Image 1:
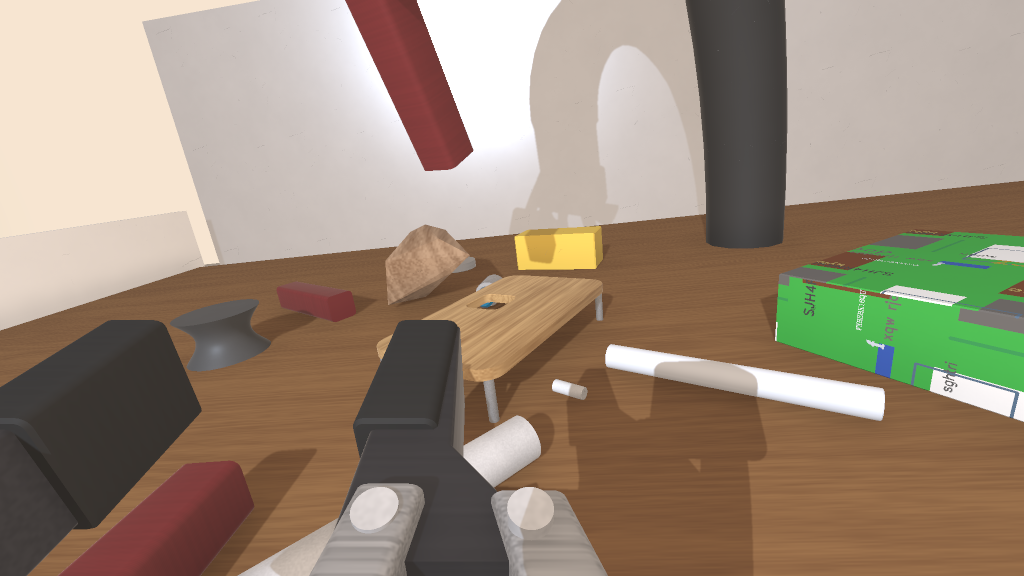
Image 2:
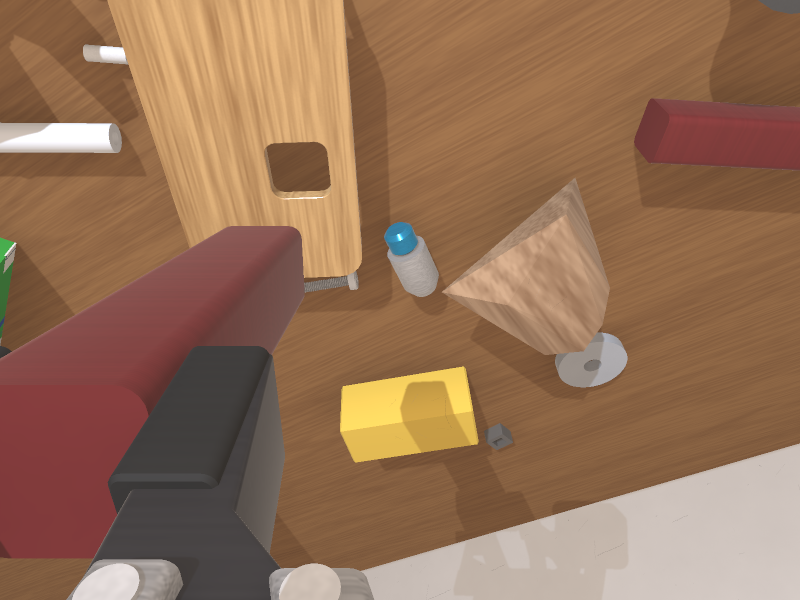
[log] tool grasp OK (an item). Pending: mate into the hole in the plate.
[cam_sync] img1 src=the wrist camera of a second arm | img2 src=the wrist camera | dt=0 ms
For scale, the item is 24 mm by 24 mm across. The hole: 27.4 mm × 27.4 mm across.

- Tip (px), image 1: x=449, y=160
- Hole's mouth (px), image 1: x=491, y=301
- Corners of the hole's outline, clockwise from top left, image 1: x=463, y=306, x=487, y=293, x=518, y=296, x=496, y=310
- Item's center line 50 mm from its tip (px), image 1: x=411, y=70
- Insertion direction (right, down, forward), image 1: [0.12, 0.95, 0.28]
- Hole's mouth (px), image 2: x=298, y=171
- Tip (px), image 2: x=262, y=266
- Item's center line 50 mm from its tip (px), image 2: x=206, y=323
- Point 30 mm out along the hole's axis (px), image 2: x=291, y=207
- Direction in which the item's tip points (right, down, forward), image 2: [0.00, -0.30, 0.95]
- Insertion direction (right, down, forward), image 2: [-0.05, -0.66, 0.75]
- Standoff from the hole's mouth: 94 mm
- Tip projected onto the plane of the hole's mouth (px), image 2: x=294, y=129
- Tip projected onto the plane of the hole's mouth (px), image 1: x=472, y=311
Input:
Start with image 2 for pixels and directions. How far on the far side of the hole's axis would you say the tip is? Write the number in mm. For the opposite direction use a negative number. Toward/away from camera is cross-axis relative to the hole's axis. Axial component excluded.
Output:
-19
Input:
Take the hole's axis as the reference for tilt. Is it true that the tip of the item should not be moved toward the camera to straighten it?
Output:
No
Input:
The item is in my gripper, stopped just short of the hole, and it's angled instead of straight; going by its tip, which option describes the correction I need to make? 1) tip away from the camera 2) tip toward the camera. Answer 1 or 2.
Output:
2
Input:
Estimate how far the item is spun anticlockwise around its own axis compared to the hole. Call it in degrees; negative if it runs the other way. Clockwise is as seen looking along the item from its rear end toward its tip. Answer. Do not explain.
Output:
-1
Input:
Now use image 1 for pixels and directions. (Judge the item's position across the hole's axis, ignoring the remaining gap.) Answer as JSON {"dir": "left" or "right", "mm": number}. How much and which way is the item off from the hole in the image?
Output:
{"dir": "left", "mm": 13}
